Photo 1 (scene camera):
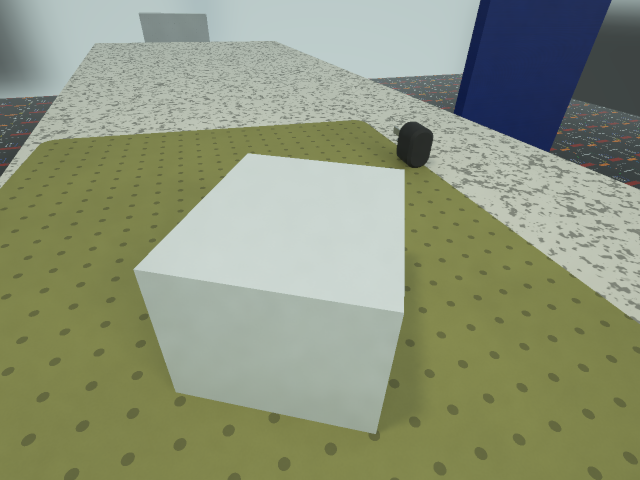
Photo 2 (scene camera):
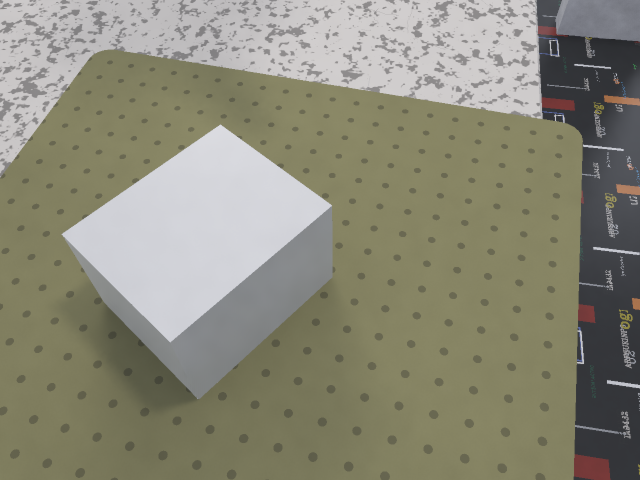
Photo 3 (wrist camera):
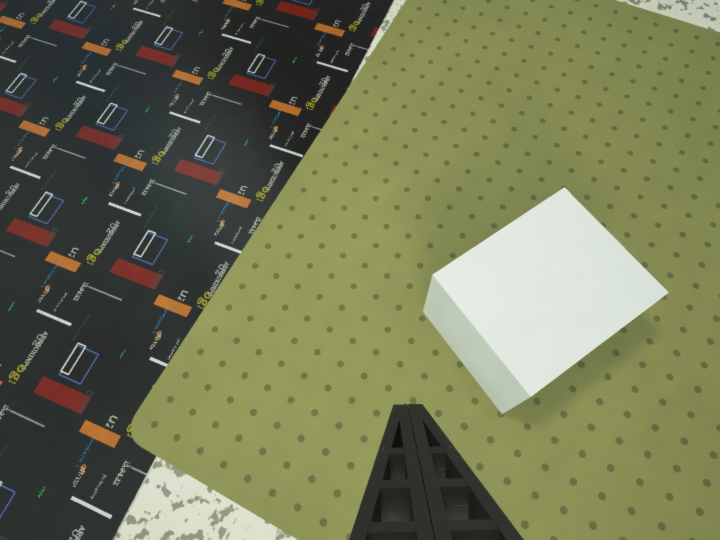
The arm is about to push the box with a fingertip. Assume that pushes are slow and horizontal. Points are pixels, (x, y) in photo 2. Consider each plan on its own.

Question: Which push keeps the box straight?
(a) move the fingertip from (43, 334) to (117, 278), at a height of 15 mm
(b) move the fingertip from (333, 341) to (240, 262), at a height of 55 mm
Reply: (b)

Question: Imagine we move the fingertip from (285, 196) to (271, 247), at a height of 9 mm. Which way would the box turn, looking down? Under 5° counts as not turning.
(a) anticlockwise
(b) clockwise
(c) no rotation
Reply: b

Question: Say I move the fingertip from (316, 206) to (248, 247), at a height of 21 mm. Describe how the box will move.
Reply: It slides along with almost no turn.

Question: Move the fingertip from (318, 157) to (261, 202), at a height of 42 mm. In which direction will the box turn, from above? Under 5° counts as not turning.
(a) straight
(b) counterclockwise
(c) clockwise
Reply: a

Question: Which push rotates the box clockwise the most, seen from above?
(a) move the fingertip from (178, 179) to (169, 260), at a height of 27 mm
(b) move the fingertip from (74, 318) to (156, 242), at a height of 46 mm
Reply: (b)

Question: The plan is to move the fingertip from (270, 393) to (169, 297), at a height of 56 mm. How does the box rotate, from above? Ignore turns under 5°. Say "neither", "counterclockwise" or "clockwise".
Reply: clockwise

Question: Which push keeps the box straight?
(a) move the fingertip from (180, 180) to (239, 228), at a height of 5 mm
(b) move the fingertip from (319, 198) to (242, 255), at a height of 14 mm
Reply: (b)

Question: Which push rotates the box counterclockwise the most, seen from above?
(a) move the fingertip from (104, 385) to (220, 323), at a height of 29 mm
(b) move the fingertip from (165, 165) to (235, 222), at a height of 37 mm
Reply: (a)
